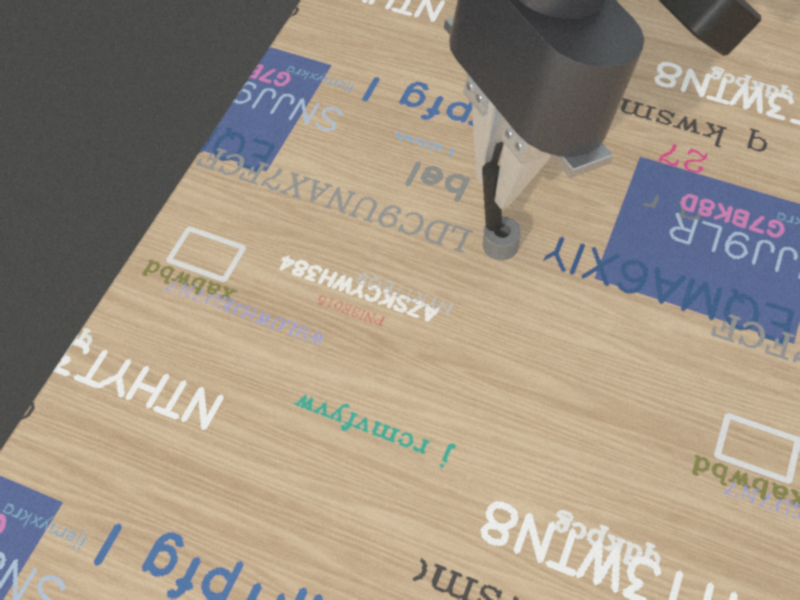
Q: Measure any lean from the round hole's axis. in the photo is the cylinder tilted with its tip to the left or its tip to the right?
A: right
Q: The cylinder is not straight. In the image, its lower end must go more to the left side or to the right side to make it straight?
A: left
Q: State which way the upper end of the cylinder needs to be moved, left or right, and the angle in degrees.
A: Right, 4.1 degrees
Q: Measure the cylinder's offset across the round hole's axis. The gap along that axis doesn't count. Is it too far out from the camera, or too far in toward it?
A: Too far out from the camera, 1.7 mm.
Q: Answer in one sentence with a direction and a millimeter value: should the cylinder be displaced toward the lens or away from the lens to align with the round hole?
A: It should be displaced 1.7 mm toward the lens.
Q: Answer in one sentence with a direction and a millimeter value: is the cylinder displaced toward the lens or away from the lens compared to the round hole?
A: It is displaced 1.7 mm away from the lens.
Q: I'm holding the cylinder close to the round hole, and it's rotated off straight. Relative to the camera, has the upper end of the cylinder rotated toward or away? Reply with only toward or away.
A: toward
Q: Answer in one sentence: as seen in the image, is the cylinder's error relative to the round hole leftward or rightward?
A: Its error is leftward.
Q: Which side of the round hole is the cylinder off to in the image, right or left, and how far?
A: Left, 4.8 mm
